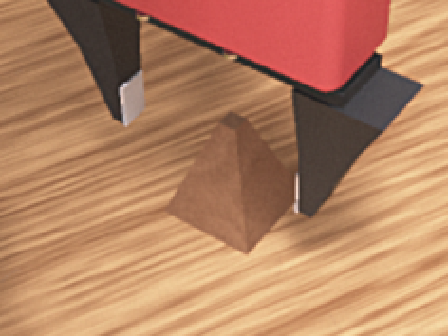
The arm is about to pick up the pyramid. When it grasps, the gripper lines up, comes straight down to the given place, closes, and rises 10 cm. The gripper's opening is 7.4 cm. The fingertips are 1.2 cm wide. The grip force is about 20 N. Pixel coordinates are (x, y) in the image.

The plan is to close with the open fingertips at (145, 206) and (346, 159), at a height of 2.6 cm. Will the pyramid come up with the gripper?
No.
